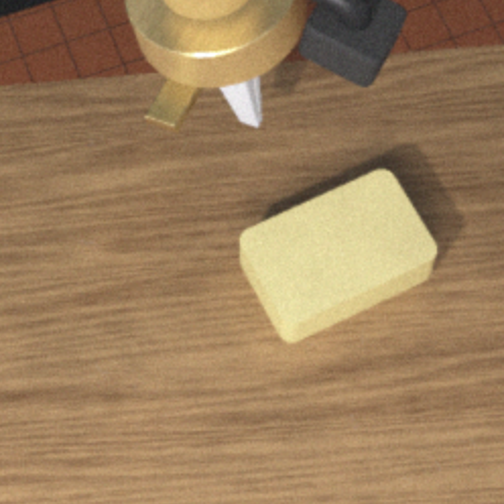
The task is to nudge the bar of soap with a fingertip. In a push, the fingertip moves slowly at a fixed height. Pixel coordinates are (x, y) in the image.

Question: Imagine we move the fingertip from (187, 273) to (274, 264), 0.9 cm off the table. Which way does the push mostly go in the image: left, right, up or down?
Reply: right

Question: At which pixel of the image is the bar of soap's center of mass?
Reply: (337, 255)

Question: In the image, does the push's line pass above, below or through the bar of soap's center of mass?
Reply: Through it

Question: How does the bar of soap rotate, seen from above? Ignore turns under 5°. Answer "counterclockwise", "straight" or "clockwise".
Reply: straight
